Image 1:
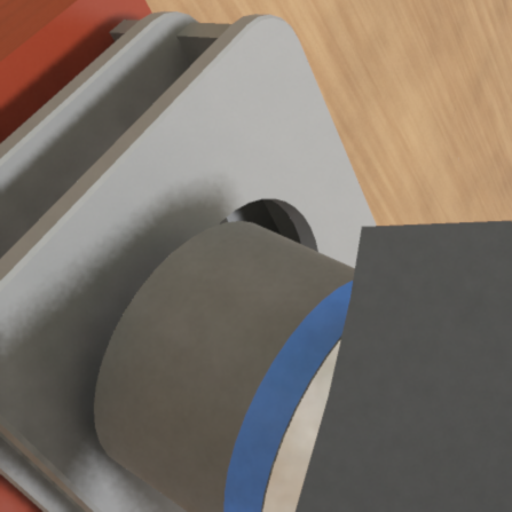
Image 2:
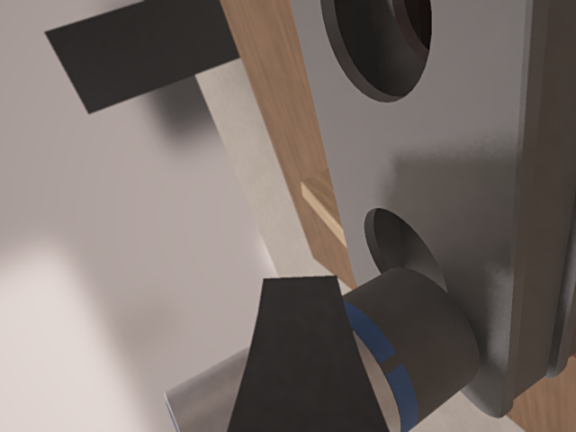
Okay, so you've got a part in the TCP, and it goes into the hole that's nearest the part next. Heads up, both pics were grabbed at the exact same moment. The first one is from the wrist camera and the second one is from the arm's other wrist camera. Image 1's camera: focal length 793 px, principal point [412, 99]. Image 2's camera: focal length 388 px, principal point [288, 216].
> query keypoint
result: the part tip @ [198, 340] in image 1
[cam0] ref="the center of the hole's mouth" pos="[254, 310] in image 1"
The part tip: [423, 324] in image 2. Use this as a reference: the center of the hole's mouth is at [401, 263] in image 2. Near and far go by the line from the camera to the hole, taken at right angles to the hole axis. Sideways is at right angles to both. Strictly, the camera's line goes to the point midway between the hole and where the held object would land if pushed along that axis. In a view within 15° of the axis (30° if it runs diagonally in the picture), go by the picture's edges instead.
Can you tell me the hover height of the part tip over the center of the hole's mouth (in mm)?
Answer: 3.4
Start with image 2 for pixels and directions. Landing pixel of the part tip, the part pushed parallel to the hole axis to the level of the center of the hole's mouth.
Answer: [435, 316]
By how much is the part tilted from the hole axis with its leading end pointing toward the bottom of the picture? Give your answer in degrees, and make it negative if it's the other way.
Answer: 0
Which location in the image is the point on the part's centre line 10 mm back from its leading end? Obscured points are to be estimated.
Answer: [387, 348]
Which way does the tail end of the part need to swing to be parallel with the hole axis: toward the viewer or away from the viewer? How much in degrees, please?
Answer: 11 deg away
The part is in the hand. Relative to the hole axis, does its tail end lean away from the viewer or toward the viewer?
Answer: toward
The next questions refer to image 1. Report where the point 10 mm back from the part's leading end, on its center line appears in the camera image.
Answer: [273, 382]
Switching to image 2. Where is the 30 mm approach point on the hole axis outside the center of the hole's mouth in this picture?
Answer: [280, 333]
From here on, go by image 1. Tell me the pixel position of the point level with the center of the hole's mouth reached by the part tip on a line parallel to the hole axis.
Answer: [174, 333]
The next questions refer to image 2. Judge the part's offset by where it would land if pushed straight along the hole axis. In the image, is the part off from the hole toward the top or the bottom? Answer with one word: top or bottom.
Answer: bottom
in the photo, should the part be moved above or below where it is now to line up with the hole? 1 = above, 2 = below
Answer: 1
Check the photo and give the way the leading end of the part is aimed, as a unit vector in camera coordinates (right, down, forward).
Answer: [0.84, -0.34, 0.41]
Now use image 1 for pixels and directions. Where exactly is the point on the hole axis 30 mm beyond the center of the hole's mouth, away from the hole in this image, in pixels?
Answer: [486, 370]
